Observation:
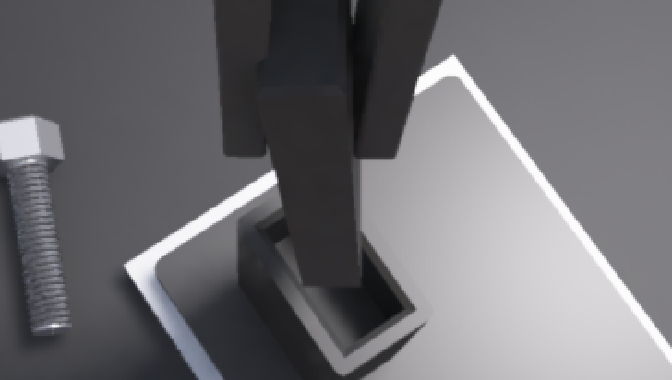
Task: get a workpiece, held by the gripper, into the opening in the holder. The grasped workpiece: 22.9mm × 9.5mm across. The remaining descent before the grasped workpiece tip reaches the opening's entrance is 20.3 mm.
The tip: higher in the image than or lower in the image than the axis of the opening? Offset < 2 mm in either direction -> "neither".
higher

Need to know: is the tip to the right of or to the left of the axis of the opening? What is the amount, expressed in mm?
left, 1.9 mm

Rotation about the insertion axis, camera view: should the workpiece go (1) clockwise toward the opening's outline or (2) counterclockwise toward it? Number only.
2

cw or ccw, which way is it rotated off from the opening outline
cw

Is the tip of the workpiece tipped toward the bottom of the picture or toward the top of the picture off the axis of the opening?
down

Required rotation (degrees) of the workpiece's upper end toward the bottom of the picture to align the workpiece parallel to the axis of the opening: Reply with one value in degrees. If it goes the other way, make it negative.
5
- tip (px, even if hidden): (332, 221)
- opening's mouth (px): (334, 267)
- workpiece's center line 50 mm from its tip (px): (314, 89)
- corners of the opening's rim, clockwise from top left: (263, 227), (323, 189), (406, 307), (346, 347)
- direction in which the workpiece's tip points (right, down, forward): [0.10, 0.30, 0.95]
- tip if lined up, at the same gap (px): (344, 241)
